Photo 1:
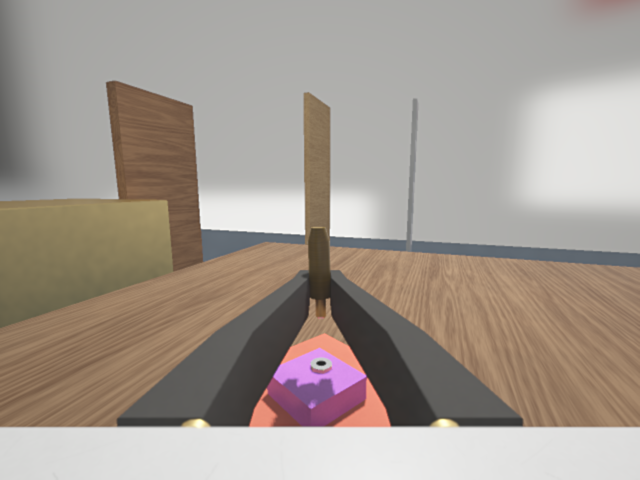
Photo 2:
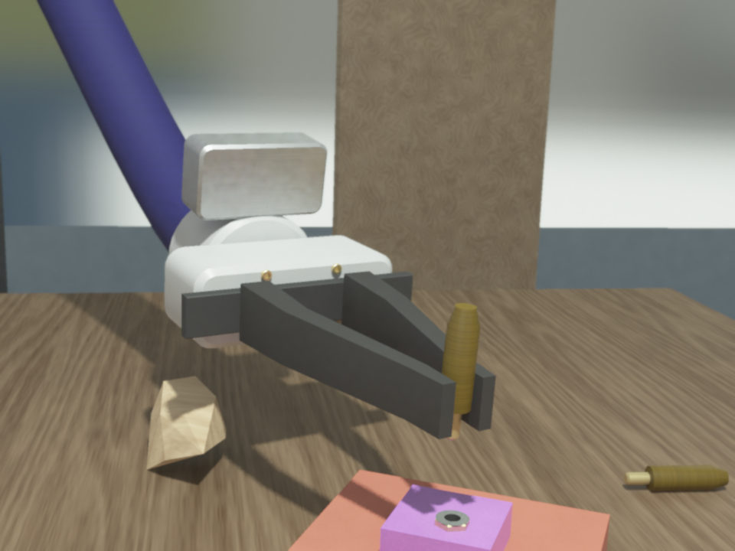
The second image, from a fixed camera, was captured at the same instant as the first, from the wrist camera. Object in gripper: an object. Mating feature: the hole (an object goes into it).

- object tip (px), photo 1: [321, 317]
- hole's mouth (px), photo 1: [321, 363]
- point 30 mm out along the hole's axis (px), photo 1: [321, 311]
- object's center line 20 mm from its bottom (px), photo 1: [319, 279]
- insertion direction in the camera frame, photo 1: [0.00, 0.99, 0.17]
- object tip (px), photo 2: [450, 437]
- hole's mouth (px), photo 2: [452, 517]
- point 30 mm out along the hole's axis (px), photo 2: [456, 436]
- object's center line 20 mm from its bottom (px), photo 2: [457, 382]
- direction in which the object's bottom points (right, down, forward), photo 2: [-0.08, 0.97, 0.25]
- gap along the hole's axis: 28.2 mm
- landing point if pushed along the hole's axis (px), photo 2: [446, 513]
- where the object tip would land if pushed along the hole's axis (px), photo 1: [321, 367]
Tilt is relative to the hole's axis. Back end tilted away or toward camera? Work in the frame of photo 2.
toward
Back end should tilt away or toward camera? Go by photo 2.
away
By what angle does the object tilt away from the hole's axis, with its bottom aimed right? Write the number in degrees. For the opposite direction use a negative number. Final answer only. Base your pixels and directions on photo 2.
-3.1
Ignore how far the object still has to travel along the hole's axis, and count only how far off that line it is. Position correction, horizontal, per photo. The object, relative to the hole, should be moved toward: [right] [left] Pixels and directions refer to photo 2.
Right
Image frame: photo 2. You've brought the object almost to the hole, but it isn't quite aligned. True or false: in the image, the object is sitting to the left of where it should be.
True
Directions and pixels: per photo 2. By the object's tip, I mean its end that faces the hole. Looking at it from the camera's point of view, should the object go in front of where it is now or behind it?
front
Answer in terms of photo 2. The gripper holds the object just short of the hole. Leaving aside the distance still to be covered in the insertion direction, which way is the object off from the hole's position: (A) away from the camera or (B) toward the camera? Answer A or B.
A
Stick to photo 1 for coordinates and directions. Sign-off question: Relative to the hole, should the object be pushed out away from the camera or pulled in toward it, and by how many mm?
Out away from the camera, 3.5 mm
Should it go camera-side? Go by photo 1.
No.
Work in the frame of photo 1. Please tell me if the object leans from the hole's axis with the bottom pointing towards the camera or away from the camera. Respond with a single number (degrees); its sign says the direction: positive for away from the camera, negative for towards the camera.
-3.2
